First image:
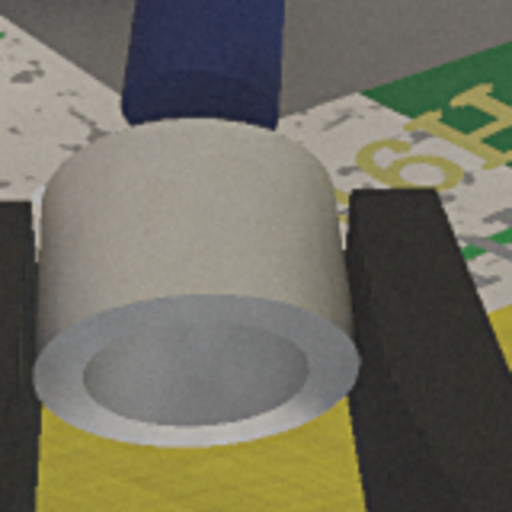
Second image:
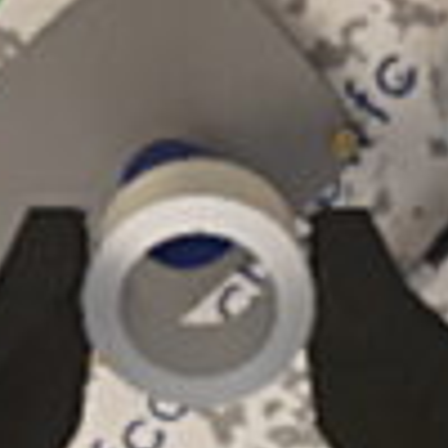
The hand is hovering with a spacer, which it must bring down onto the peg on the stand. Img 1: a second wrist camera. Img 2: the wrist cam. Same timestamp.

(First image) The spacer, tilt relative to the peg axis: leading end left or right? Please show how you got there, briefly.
Leading end at (188, 204)
10 mm back along its center line: (192, 291)
If it were straight, that would be at (178, 295)
The difference has a component of 12.9 px right
At about 9.83 px/mm, that's 12.9 / 9.83 = 1.3 mm
Its tail end leans asin(1.3 / 10) = 7° that way, so its leading end points left
So: left

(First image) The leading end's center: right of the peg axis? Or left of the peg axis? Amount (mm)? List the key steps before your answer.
Leading end at (188, 204), peg at (199, 113)
Gap along the axis ≈ 13.4 mm
Pushed straight on, it lands at (199, 96)
Its miss has a component of 1.9 px left
Scale that way ≈ 8.64 px/mm
Offset = 1.9 / 8.64 = 0.2 mm
So: left, 0.2 mm

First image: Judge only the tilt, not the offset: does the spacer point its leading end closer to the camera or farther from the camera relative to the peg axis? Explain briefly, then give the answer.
If it were straight, the spacer would be seen about 64° from end-on
It's seen about 58° from end-on
Its tail end leans 64 - 58 = 6° closer to the camera, so its leading end points farther from the camera
So: farther

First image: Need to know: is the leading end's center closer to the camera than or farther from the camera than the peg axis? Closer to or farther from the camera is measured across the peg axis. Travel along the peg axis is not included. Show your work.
The first image: leading end at (188, 204), peg at (199, 113)
The second image: leading end at (198, 258), peg at (186, 215)
Let g be the gap along the axis, d the offset away from the first image's camera, and s the offset to the right in the first image
s ≈ -0.2 mm
In the first image it looks 9.7 mm out along the axis: 0.86 g + 0.5 d = 9.7
In the second image it looks 6.5 mm out along the axis: 0.25 g - 0.82 d - 0.51 s = 6.5
Solving: g = 13.4 mm, d = -3.7 mm
So: closer
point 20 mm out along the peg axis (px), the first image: (182, 279)
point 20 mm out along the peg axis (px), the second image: (204, 244)
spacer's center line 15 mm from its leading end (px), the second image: (198, 296)
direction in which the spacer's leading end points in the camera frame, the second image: [0.00, -0.26, 0.97]
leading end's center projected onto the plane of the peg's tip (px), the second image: (187, 237)

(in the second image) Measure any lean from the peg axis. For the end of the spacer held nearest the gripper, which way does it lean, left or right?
left
